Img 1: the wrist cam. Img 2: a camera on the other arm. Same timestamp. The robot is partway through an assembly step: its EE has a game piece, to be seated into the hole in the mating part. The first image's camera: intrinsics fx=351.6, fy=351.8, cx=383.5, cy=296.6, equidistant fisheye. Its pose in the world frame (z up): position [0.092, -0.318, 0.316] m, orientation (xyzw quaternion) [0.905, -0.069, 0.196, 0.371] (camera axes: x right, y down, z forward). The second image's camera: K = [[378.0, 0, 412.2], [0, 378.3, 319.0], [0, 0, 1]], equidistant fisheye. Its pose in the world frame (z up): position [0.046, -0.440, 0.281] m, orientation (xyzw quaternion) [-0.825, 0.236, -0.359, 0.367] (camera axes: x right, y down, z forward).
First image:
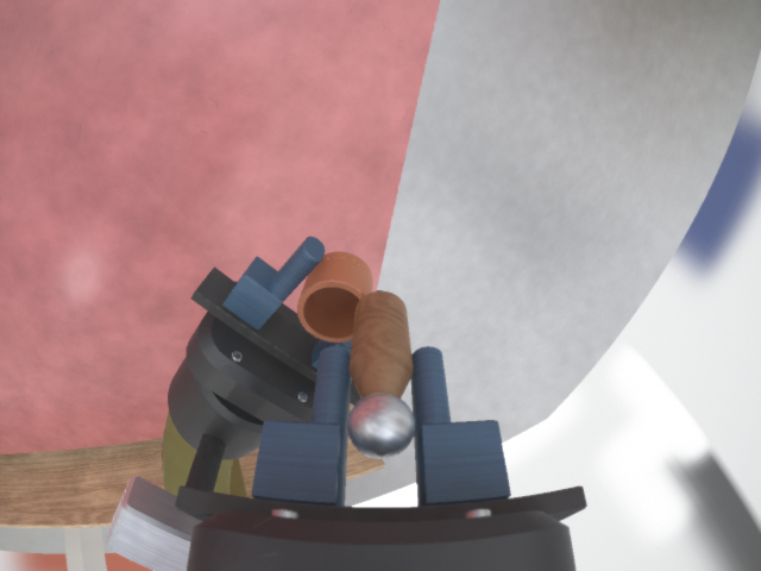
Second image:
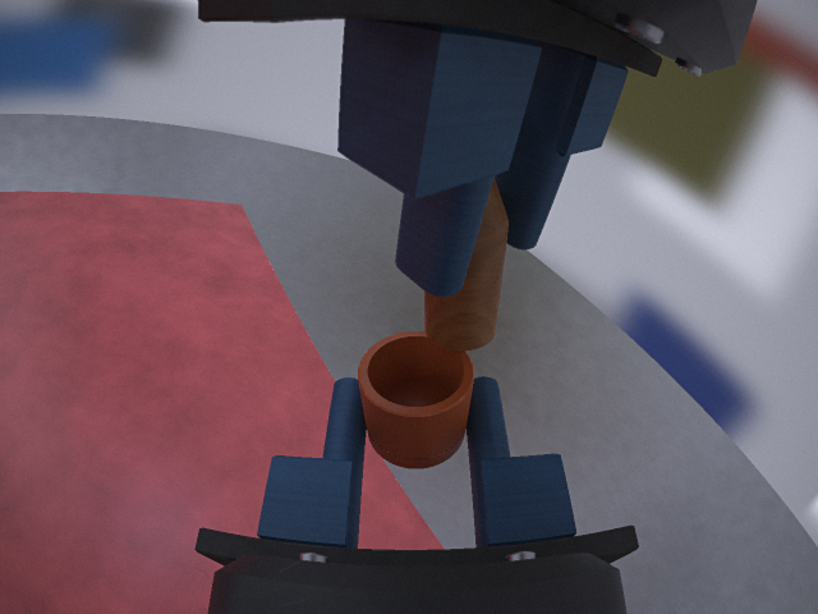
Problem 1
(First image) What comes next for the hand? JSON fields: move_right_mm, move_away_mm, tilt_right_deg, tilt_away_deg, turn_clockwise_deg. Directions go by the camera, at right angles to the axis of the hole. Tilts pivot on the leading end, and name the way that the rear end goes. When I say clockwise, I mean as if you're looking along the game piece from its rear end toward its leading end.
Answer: {"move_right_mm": -16.6, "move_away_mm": 3.5, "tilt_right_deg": 0, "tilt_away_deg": 2, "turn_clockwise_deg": 0}
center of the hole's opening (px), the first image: (334, 313)
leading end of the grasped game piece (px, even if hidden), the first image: (381, 312)
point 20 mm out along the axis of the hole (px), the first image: (327, 350)
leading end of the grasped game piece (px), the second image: (460, 328)
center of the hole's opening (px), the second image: (415, 368)
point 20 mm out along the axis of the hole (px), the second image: (415, 298)
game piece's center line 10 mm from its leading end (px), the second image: (462, 295)
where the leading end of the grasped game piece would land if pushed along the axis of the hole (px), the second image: (459, 332)
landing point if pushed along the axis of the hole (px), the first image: (381, 310)

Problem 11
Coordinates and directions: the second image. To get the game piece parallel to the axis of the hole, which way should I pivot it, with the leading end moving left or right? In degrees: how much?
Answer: left, 1°
